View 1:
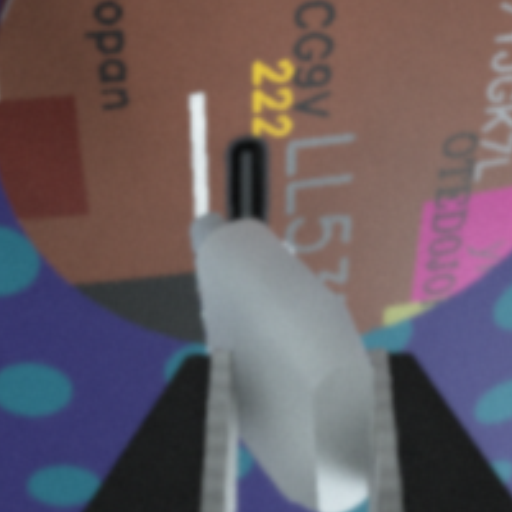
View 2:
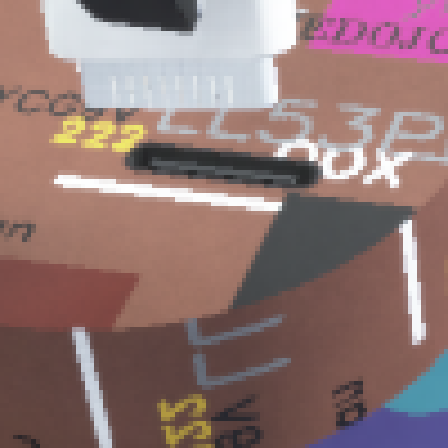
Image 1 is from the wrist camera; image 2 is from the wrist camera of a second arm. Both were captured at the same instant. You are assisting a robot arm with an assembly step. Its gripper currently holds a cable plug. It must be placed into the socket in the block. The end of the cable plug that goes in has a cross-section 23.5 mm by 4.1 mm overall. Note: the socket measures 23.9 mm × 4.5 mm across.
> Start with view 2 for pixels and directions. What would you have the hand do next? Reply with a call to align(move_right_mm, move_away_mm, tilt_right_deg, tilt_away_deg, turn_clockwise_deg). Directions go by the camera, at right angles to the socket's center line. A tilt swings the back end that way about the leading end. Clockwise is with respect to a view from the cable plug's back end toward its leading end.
align(3.5, 6.1, -2, -17, 2)

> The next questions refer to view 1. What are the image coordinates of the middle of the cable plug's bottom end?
(214, 292)

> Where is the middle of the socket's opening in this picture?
(247, 212)

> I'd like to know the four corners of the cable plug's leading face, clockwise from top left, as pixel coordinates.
(187, 218), (220, 207), (238, 356), (209, 367)

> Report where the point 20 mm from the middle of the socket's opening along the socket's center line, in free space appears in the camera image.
(282, 316)

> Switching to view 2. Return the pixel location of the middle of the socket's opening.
(222, 166)

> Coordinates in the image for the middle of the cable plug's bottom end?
(181, 103)

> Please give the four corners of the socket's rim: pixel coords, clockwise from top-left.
(138, 144), (320, 165), (309, 188), (125, 166)

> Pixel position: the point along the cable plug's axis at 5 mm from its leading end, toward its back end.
(175, 62)

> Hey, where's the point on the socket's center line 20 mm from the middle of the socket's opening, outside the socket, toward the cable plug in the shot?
(199, 33)

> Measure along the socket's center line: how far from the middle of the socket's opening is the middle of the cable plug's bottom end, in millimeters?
14.9 mm

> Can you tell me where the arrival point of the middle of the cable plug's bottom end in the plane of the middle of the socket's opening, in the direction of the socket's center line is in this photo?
(199, 201)

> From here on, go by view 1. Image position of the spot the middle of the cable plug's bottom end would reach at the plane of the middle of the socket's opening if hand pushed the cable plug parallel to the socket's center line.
(195, 216)
